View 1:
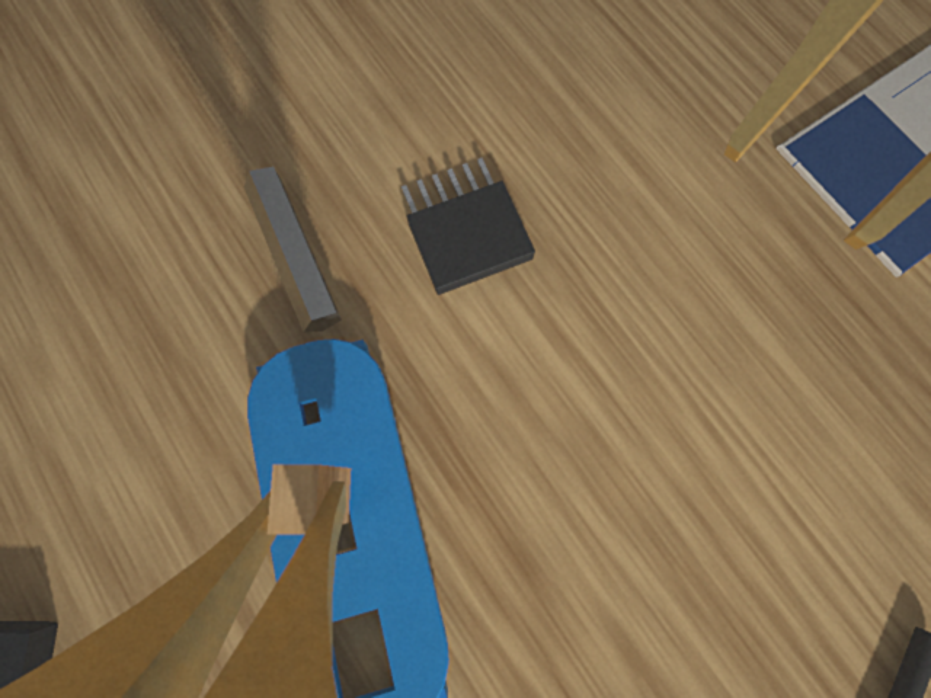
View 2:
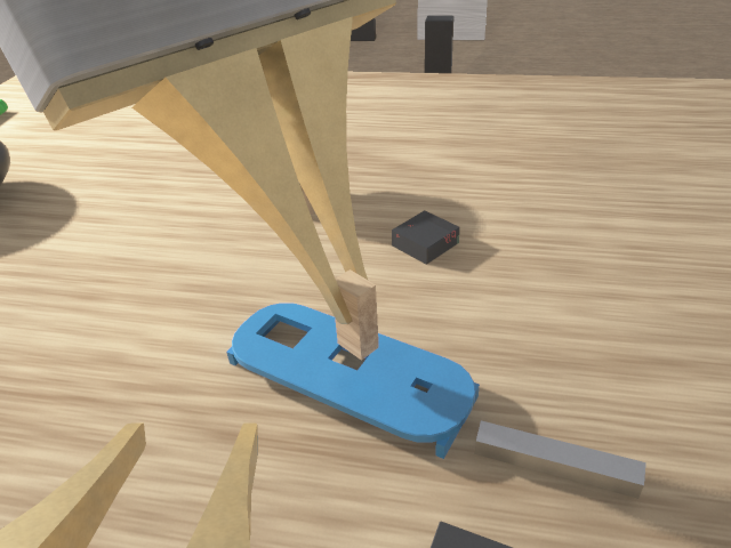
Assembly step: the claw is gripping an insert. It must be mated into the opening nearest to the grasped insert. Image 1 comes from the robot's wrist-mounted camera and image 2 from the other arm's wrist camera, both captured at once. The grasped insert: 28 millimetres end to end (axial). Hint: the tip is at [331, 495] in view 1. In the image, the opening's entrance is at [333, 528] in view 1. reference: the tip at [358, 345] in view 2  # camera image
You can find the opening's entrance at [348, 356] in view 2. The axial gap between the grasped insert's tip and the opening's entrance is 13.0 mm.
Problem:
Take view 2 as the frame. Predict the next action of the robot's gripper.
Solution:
Roll the insert 15 deg anticlockwise, as seen from its tail end. Shift the insert 3.8 mm to the left and 7.8 mm further from the camera. Then guide it straight in.
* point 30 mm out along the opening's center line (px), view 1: [297, 540]
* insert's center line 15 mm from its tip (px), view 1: [313, 496]
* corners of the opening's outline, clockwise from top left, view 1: [310, 507], [346, 496], [357, 549], [320, 560]
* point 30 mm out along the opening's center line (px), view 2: [343, 295]
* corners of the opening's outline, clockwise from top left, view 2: [340, 342], [370, 354], [357, 370], [327, 358]
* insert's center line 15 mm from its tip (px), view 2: [355, 313]
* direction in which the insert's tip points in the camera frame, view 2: [0.05, 0.79, 0.62]
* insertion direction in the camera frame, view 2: [0.05, 0.79, 0.62]
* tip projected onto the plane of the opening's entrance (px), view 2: [360, 370]
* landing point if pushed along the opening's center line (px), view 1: [343, 493]
